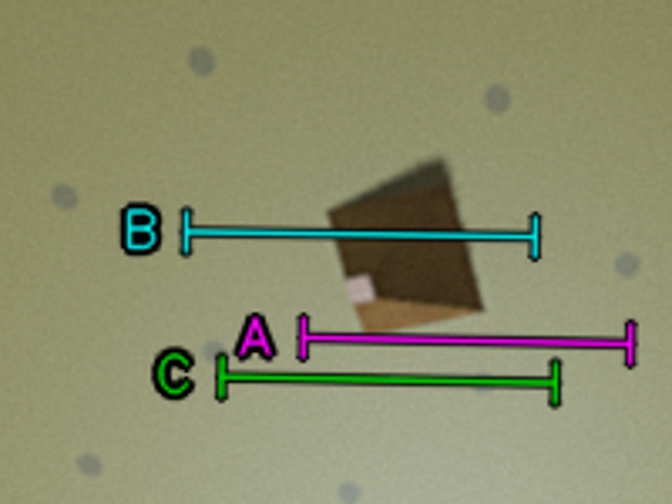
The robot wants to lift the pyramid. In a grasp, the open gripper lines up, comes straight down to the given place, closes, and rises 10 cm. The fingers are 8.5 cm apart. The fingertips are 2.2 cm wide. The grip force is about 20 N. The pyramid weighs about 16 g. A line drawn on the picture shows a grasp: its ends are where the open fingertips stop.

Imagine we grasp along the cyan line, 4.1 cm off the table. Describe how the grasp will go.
It's held firmly, and lifts cleanly.
